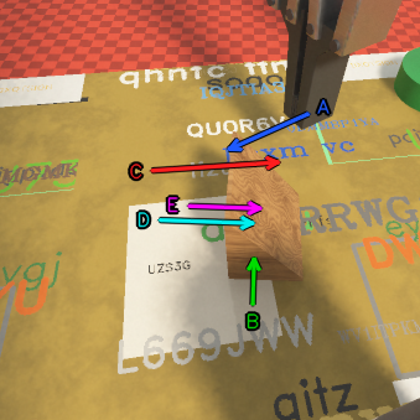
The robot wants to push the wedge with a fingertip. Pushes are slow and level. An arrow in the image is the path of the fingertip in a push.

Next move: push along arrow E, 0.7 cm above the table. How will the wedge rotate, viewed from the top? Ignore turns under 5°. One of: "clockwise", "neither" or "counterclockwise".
clockwise
